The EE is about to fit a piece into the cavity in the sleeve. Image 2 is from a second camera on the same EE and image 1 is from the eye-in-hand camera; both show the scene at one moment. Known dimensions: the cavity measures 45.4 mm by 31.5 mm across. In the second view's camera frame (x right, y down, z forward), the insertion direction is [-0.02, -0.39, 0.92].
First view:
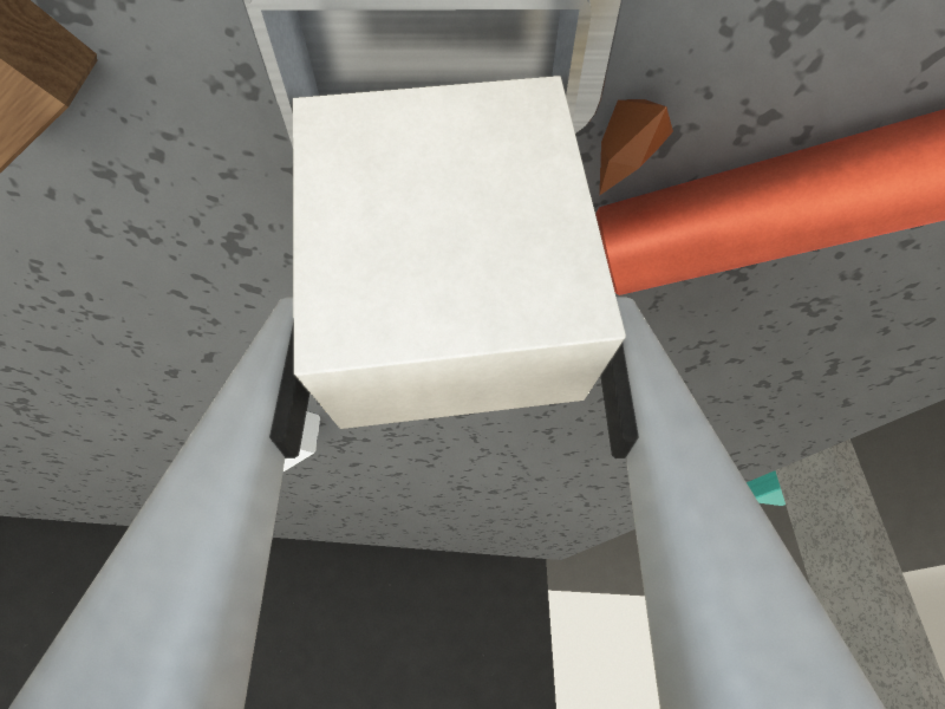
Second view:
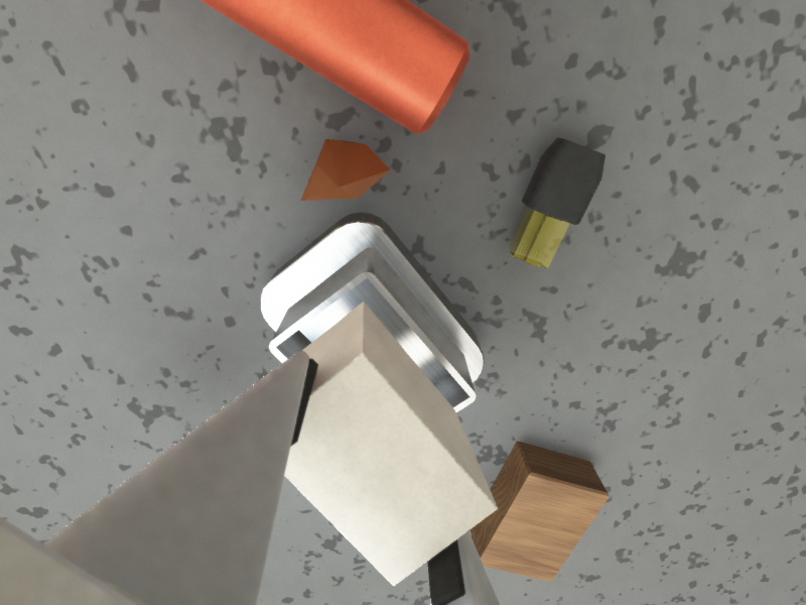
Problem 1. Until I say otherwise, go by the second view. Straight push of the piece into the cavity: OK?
Not yet. Swing the piece's back end 2 deg left and 12 deg to the far side, pivoting on its leading end. Then push it straight in.
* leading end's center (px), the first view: (433, 147)
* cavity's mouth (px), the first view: (427, 109)
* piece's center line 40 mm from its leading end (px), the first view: (462, 381)
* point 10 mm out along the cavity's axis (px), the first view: (425, 148)
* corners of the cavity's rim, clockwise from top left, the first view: (260, 10), (579, 9), (552, 183), (314, 184)
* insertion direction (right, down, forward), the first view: [0.00, -0.85, 0.53]
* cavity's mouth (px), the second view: (375, 372)
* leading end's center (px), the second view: (374, 385)
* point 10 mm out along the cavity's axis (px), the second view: (374, 393)
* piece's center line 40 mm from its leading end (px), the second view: (379, 472)
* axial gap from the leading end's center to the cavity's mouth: 0.84 cm
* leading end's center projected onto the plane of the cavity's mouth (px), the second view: (375, 368)
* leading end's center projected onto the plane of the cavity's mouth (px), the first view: (434, 114)
